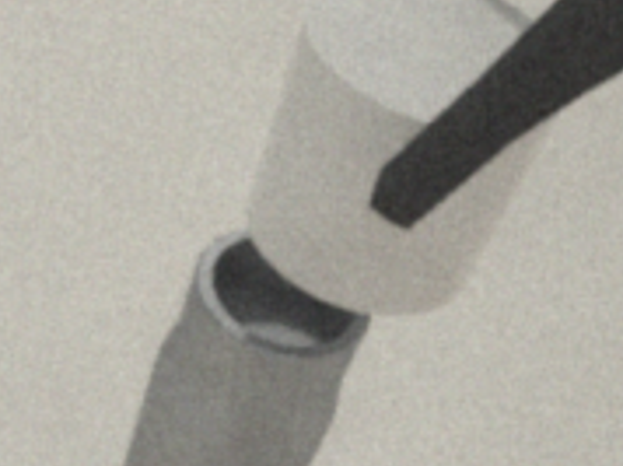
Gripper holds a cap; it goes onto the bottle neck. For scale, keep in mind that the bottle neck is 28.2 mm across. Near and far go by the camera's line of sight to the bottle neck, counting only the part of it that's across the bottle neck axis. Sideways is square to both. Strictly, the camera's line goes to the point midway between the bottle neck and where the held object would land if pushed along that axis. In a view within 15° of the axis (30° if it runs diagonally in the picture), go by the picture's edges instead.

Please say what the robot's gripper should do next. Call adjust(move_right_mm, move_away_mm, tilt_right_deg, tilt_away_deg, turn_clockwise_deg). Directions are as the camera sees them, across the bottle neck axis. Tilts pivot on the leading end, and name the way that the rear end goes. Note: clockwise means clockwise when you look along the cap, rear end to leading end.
adjust(-6.7, 1.9, 1, -1, 0)
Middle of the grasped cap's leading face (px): [360, 229]
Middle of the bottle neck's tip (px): [284, 289]
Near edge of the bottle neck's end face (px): [258, 346]
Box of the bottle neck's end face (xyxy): [199, 227, 368, 356]
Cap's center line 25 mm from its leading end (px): [424, 78]
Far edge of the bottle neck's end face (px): [308, 236]
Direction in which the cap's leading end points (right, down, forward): [-0.18, 0.62, 0.76]
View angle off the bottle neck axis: 47°
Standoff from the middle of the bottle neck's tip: 17.6 mm
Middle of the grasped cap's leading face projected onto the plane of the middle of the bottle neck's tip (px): [321, 313]
